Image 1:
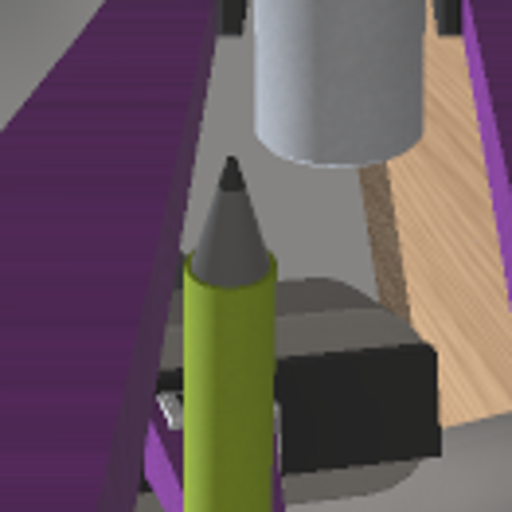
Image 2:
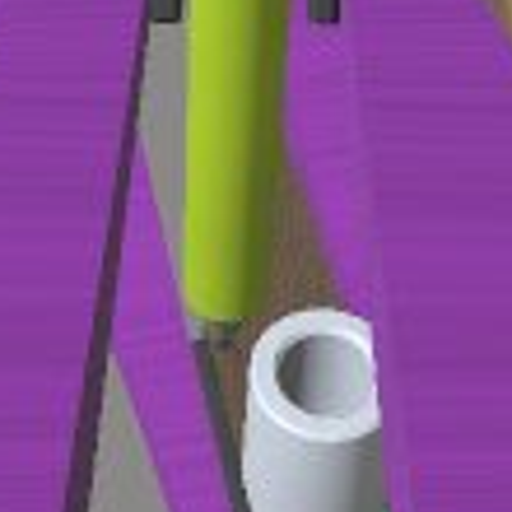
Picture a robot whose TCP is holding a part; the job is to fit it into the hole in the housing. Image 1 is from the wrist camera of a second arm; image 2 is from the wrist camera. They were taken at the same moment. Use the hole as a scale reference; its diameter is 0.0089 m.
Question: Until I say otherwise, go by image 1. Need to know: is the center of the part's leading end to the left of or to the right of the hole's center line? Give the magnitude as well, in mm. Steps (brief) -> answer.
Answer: Leading end at [231, 157], hole at [340, 132]
Gap along the axis ≈ 0.4 mm
Pushed straight in, it lands at [231, 153]
Its miss has a component of 108.2 px to the left
Scale that way ≈ 11.86 px/mm
Offset = 108.2 / 11.86 = 9.1 mm
Answer: left, 9.1 mm
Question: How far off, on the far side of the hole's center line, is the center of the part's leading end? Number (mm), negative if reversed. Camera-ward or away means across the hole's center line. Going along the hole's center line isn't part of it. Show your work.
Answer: Image 1: leading end at [231, 157], hole at [340, 132]
Image 2: leading end at [223, 346], hole at [327, 370]
Let g be the gap along the axis, d the offset away from image 1's camera, and s the offset to the right in image 1
s ≈ -9.1 mm
In image 1 it looks 2.1 mm out along the axis: 0.91 g - 0.42 d - 0.02 s = 2.1
In image 2 it looks 0.7 mm out along the axis: 0.59 g - 0.76 d + 0.27 s = 0.7
Solving: g = 0.3 mm, d = -3.9 mm
Answer: -3.9
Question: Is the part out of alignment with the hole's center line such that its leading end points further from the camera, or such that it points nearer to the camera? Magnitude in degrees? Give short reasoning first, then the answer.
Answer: Leading end at [231, 157]
30 mm back along its center line: [228, 462]
If it were straight, that would be at [236, 477]
The difference has a component of 14.6 px further from the camera
At about 7.28 px/mm, that's 14.6 / 7.28 = 2.0 mm
Its back end leans asin(2.0 / 30) = 4° that way, so its leading end points nearer to the camera
Answer: nearer, 4°
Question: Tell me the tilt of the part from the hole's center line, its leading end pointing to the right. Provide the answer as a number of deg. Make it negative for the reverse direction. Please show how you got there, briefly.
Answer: Leading end at [231, 157]
30 mm back along its center line: [228, 462]
If it were straight, that would be at [236, 477]
The difference has a component of 9.4 px to the left
At about 11.42 px/mm, that's 9.4 / 11.42 = 0.8 mm
Its back end leans asin(0.8 / 30) = 2° that way, so its leading end points to the right
Answer: 2
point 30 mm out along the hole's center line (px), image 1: [340, 443]
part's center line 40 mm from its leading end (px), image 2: [237, 64]
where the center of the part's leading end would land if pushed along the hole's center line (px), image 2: [223, 349]
